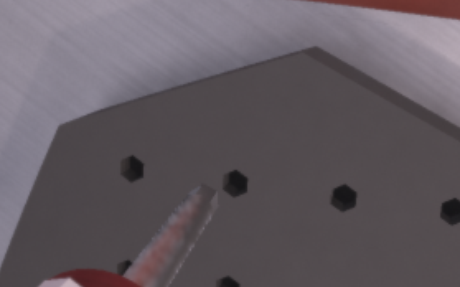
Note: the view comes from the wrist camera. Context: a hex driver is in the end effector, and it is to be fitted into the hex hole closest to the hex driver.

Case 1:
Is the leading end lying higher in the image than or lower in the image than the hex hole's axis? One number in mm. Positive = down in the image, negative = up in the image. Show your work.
Leading end at [204, 198], hex hole at [235, 183]
Gap along the axis ≈ 33.5 mm
Pushed straight in, it lands at [235, 167]
Its miss has a component of 16.7 px up in the image
Scale that way ≈ 3.72 px/mm
Offset = 16.7 / 3.72 = 4.5 mm
Final answer: -4.5
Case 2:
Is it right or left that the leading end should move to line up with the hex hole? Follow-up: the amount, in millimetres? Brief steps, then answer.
Leading end at [204, 198], hex hole at [235, 183]
Gap along the axis ≈ 33.5 mm
Pushed straight in, it lands at [235, 167]
Its miss has a component of 1.6 px right
Scale that way ≈ 3.69 px/mm
Offset = 1.6 / 3.69 = 0.4 mm
Final answer: Left, 0.4 mm
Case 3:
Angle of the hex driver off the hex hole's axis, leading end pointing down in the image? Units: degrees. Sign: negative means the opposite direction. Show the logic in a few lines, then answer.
Leading end at [204, 198]
50 mm back along its center line: [150, 274]
If it were straight, that would be at [131, 273]
The difference has a component of 0.9 px down in the image
At about 5.83 px/mm, that's 0.9 / 5.83 = 0.2 mm
Its tail end leans asin(0.2 / 50) = 0° that way
Final answer: 0
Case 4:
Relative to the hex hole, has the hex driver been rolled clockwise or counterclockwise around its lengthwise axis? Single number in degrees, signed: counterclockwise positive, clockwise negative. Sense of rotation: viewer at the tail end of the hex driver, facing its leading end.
7
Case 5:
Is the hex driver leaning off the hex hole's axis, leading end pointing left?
Yes
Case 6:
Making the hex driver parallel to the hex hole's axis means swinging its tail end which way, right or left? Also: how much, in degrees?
Left, 4°
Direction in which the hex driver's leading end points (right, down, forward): [-0.09, -0.15, 0.98]
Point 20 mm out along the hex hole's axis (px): [217, 202]
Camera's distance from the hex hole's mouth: 21.1 cm
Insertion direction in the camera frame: [-0.02, -0.15, 0.99]
